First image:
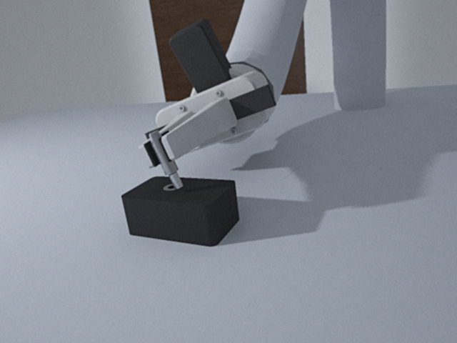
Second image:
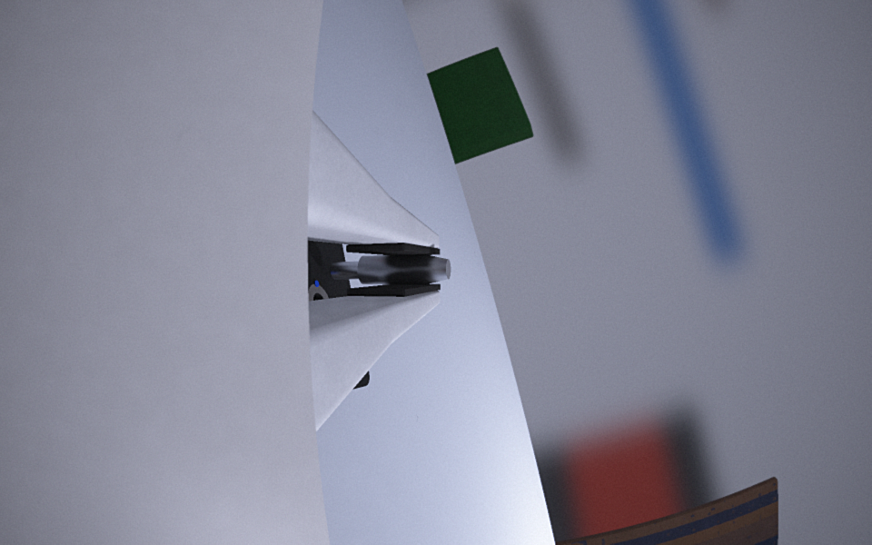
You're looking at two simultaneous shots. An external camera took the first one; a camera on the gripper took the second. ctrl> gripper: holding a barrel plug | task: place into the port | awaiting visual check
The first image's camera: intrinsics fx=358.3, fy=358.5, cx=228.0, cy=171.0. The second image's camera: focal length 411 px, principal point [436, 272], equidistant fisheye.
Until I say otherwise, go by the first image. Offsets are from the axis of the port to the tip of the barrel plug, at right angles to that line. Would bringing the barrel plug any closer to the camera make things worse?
Yes

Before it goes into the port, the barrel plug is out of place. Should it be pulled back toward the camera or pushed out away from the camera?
Pushed out

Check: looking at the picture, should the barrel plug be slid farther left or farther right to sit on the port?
Farther left

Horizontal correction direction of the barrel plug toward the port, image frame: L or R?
L

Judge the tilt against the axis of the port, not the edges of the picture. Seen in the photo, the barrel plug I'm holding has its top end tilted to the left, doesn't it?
Yes

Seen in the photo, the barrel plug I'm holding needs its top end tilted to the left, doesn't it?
No

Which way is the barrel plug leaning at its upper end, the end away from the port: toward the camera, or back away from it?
Back away from it
